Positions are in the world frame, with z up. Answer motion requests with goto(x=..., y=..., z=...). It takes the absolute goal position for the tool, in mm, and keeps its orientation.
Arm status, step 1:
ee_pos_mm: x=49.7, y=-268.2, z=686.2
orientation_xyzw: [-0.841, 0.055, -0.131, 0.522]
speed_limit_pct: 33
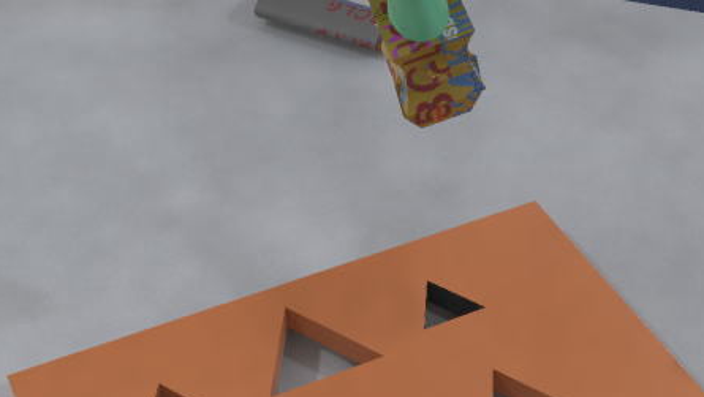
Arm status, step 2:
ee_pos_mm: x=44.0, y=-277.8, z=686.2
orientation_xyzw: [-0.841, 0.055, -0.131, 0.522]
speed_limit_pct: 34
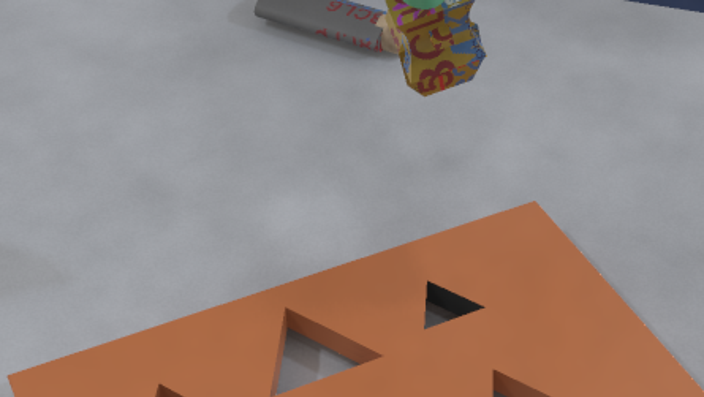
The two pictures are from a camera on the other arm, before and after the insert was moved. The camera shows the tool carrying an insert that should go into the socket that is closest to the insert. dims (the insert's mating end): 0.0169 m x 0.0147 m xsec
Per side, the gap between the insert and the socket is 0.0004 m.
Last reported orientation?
[-0.841, 0.055, -0.131, 0.522]
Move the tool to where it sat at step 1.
goto(x=49.7, y=-268.2, z=686.2)
